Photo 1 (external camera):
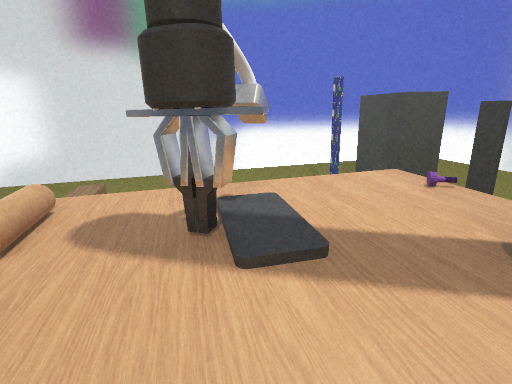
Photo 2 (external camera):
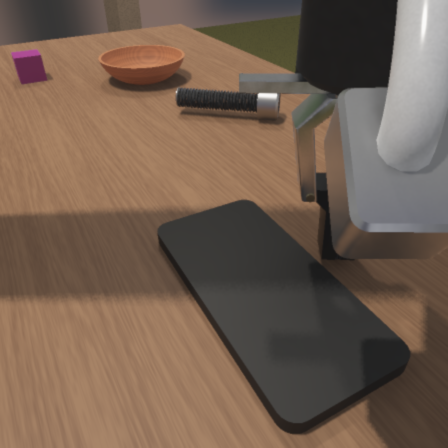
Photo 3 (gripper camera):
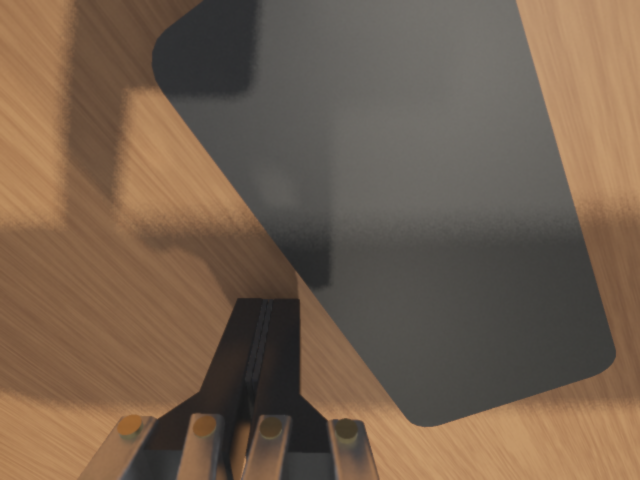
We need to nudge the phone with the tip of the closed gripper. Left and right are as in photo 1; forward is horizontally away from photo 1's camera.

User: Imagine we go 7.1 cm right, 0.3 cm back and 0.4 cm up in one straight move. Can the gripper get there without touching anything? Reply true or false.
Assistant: false
